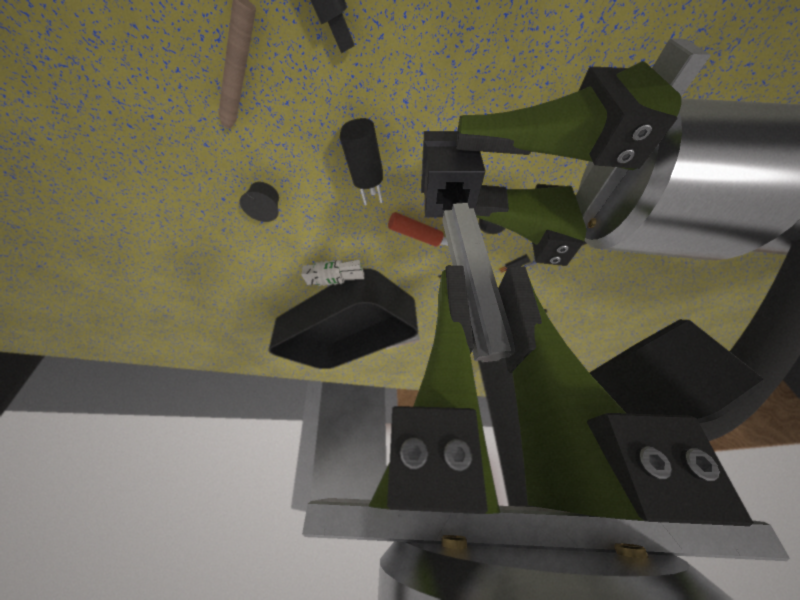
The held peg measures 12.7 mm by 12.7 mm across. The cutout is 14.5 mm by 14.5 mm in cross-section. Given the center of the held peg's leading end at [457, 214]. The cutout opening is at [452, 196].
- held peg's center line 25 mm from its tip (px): [470, 262]
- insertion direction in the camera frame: [0.04, -0.82, 0.57]
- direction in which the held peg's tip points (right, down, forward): [-0.10, -0.89, 0.44]
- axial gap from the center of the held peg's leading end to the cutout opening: 11 mm
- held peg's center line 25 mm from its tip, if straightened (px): [463, 256]
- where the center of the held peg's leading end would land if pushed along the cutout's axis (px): [455, 198]
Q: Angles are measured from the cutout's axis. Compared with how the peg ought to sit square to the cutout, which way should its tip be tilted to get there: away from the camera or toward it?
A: Away from the camera
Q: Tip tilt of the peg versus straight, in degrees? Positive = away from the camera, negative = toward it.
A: -10°
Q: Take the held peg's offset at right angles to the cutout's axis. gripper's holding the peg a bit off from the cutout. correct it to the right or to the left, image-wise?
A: to the left
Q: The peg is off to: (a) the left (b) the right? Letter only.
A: b
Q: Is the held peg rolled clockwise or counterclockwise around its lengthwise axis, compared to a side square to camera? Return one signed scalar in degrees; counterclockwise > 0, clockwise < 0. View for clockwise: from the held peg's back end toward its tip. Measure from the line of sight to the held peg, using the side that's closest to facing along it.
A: -20
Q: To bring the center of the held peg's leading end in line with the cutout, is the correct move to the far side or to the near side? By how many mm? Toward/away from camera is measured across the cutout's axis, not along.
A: 1 mm to the near side
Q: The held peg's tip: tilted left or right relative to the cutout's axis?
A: left
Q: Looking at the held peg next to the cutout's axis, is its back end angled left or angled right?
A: right
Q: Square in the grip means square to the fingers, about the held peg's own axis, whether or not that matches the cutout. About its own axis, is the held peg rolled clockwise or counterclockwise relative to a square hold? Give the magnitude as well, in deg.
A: 1° clockwise
